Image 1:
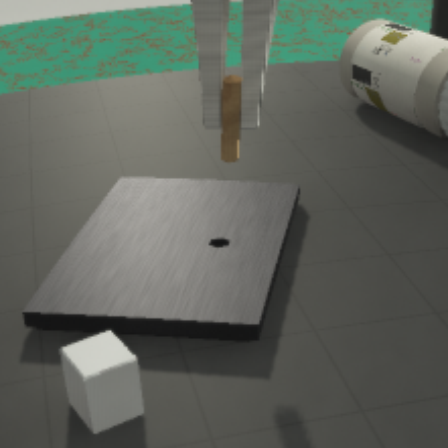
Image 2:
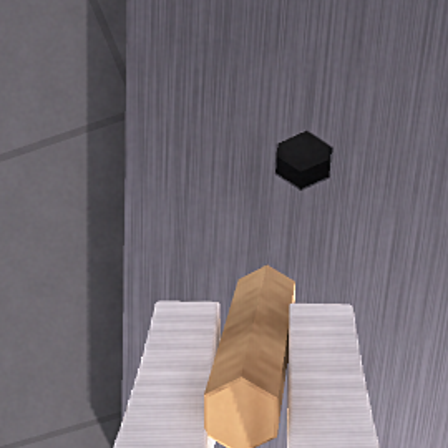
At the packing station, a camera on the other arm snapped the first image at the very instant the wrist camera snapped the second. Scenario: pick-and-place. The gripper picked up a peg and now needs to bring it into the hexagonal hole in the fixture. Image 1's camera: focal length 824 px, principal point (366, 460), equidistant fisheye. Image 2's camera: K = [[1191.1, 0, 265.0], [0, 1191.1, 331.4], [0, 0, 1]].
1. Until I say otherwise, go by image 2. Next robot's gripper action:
Tilt the peg's tail end 3° to the right and 10° further from the camera, pivoting on its tip. Roll it 4° clockwise, as seen from its tail end. Move the peg 4 mm to the right and 2 mm nearer to the camera. Then push it straight in.

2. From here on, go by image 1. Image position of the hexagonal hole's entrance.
(219, 242)

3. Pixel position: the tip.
(230, 158)

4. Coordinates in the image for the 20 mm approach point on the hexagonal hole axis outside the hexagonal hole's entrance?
(218, 197)

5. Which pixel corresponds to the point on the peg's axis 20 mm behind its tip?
(231, 112)

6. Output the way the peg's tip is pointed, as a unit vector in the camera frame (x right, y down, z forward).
[-0.12, 0.62, 0.78]

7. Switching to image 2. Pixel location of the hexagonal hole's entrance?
(303, 160)

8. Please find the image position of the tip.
(266, 295)

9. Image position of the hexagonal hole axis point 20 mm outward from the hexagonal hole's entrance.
(304, 220)

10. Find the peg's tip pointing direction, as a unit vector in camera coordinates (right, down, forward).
[0.07, -0.34, 0.94]

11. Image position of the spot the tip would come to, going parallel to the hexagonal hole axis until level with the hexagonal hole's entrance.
(272, 176)

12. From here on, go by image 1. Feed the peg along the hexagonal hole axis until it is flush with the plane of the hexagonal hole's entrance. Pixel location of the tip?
(231, 240)

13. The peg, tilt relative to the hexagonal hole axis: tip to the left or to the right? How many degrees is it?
Left, 1°
